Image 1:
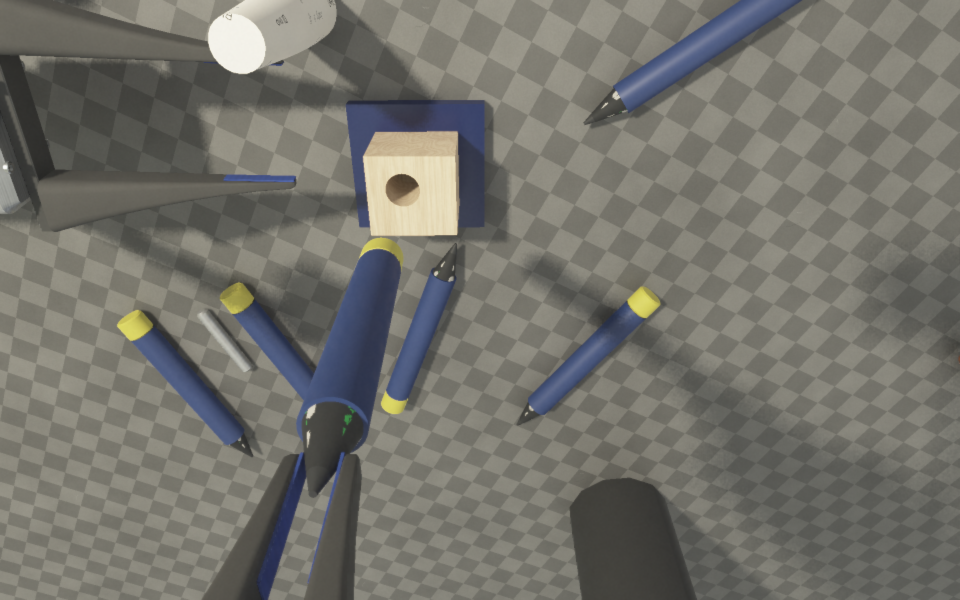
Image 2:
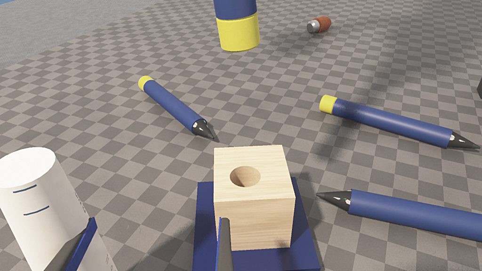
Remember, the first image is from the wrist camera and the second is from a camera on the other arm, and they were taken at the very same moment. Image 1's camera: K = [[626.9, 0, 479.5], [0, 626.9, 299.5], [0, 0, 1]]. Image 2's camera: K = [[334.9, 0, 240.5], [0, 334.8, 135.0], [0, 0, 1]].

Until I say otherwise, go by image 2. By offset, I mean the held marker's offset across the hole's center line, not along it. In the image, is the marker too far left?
Yes

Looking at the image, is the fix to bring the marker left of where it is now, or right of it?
The fix is to bring it right.

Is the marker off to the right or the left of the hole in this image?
The left

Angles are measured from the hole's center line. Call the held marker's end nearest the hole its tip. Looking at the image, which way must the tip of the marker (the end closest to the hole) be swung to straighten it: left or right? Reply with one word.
left
